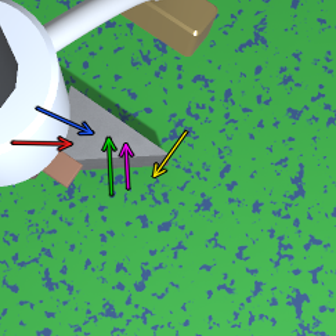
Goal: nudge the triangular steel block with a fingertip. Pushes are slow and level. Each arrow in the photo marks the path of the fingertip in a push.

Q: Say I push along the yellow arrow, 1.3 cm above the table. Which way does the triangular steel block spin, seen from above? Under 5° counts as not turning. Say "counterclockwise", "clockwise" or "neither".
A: clockwise
